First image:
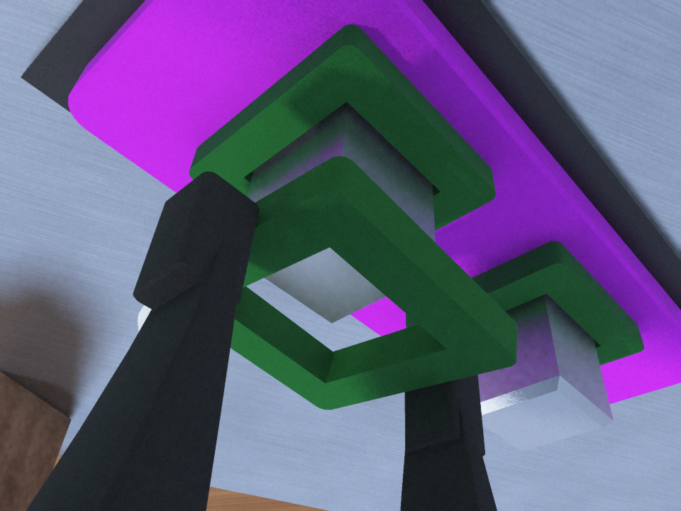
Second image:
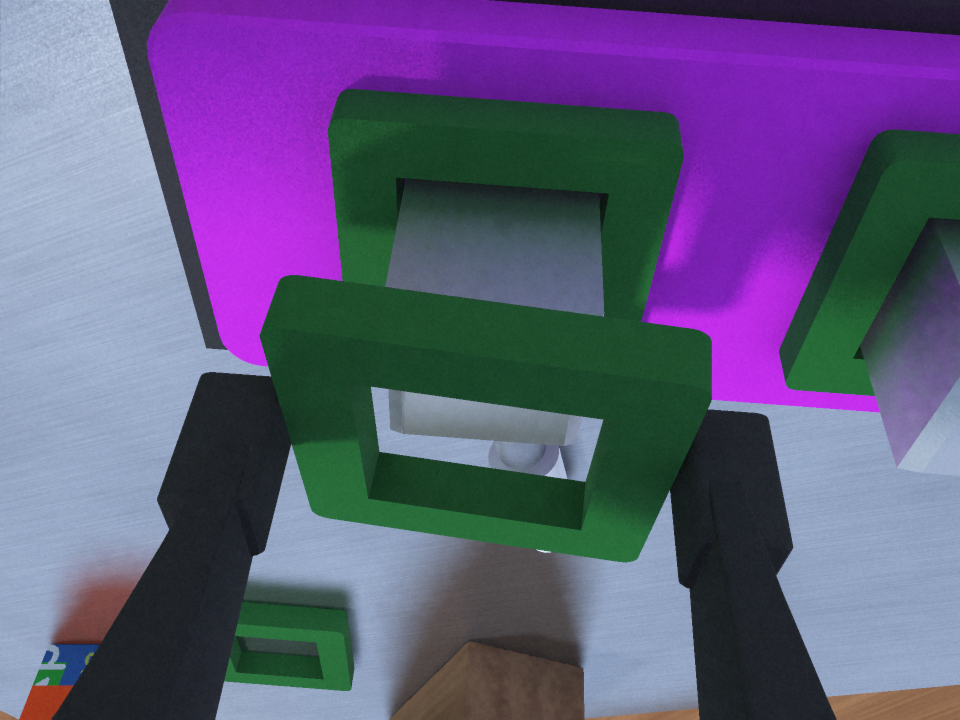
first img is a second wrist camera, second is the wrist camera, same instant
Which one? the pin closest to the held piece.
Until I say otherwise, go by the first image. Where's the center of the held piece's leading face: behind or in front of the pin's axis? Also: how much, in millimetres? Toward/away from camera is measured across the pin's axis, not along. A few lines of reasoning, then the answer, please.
The first image: leading end at [336, 291], pin at [334, 272]
The second image: leading end at [485, 413], pin at [487, 388]
Let g be the gap along the axis, d the offset away from the first image's camera, and s the offset to the right in the first image
s ≈ 0.6 mm
In the first image it looks 3.1 mm out along the axis: 0.77 g + 0.64 d = 3.1
In the second image it looks 0.0 mm across the axis (right is positive): 0.69 d + 0.72 s = 0.0
Solving: g = 4.5 mm, d = -0.6 mm
Answer: in front, 0.6 mm

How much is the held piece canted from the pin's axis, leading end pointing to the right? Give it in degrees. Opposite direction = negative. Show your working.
Leading end at [336, 291]
10 mm back along its center line: [322, 341]
If it were straight, that would be at [331, 341]
The difference has a component of 9.1 px to the left
At about 6.29 px/mm, that's 9.1 / 6.29 = 1.4 mm
Its tail end leans asin(1.4 / 10) = 8° that way, so its leading end points to the right
Answer: +8

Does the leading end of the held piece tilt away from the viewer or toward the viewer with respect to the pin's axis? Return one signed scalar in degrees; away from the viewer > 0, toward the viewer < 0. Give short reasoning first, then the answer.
If it were straight, the held piece would be seen about 52° from end-on
It's seen about 54° from end-on
Its tail end leans 54 - 52 = 2° away from the viewer, so its leading end points toward the viewer
Answer: -2
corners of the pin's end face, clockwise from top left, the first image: [247, 266], [337, 210], [421, 279], [331, 323]
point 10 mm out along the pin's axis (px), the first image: [330, 319]
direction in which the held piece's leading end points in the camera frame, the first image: [0.20, -0.75, 0.63]
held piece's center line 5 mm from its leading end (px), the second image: [479, 449]
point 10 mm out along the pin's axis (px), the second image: [482, 454]
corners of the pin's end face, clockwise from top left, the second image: [398, 322], [584, 336], [563, 446], [402, 433]
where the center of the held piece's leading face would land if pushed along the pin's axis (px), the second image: [487, 384]
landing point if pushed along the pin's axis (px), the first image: [337, 271]
